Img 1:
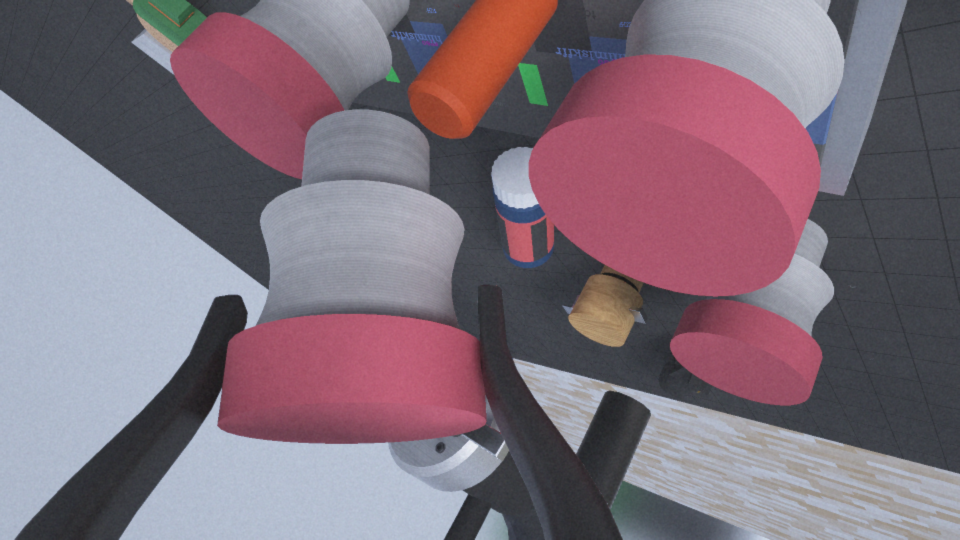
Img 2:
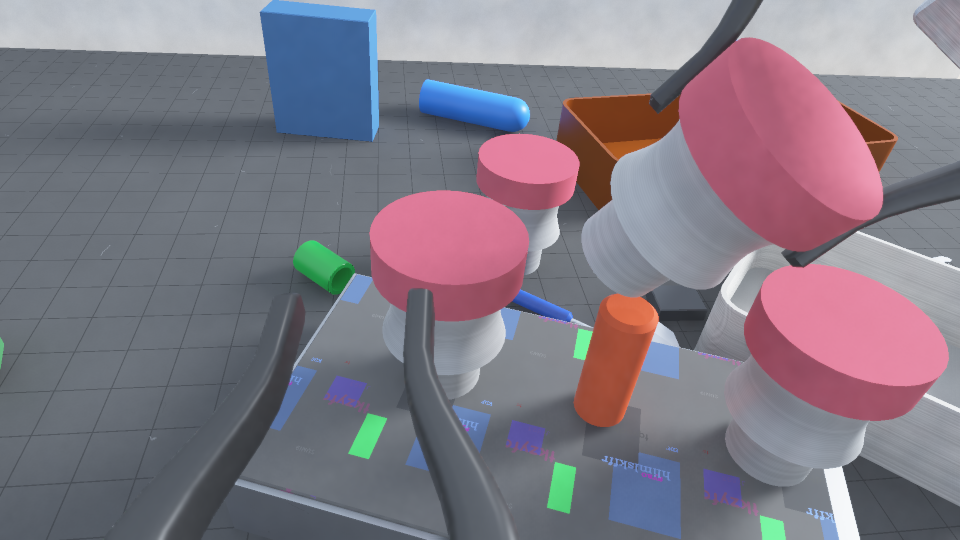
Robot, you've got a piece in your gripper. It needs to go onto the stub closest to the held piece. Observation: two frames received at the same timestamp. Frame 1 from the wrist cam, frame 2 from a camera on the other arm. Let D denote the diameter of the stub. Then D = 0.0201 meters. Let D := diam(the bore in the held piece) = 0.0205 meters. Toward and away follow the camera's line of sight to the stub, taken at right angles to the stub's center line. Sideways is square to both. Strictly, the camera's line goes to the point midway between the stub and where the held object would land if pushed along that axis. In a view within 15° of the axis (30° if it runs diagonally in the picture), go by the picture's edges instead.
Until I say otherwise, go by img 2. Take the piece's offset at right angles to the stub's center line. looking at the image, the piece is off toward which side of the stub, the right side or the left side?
the left side

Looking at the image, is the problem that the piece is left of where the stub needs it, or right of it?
It's left of it.

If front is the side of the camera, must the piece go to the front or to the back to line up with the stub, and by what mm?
To the front, 3 mm.

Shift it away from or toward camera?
Toward

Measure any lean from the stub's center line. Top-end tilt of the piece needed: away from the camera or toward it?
The top end needs tilting 9° away from the camera.

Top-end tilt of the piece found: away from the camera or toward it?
The top end is tilted 9° toward the camera.

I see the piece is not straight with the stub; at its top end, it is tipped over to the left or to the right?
It is tipped to the right.

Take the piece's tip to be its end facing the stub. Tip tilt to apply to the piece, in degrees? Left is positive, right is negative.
-30°
